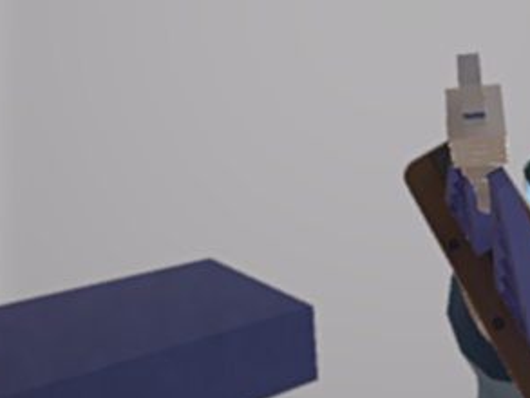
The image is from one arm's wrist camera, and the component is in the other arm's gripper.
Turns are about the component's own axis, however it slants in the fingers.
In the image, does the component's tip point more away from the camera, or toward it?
toward
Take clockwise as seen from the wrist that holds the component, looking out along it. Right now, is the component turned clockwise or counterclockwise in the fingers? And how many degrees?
counterclockwise, 26.7 degrees
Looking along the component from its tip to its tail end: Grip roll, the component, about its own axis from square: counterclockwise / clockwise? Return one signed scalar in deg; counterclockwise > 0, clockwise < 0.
-26.7
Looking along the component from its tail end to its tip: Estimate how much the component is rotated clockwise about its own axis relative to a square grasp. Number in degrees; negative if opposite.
-26.7
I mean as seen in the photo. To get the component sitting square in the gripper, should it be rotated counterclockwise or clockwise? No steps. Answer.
counterclockwise
